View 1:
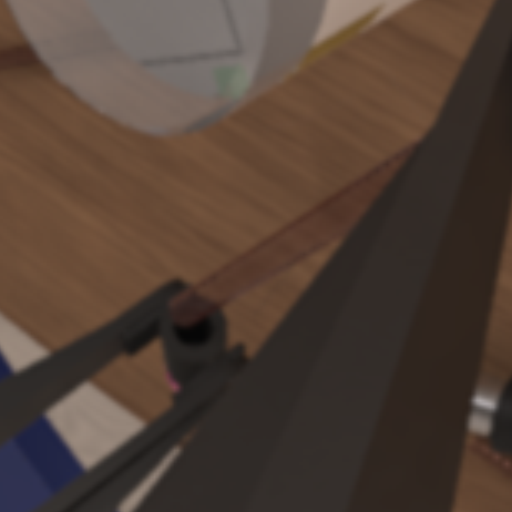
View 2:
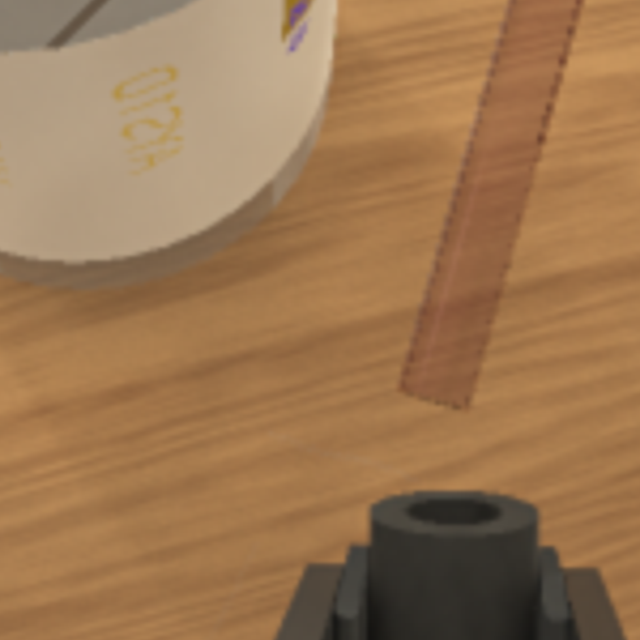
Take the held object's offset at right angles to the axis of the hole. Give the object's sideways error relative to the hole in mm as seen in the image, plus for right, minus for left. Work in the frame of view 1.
-2 mm
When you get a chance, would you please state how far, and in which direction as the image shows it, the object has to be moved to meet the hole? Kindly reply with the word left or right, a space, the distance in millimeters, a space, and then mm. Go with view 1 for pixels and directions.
right 2 mm
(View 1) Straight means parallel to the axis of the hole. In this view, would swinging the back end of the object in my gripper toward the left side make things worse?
No
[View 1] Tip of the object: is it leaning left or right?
Left.
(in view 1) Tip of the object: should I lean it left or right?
Right.
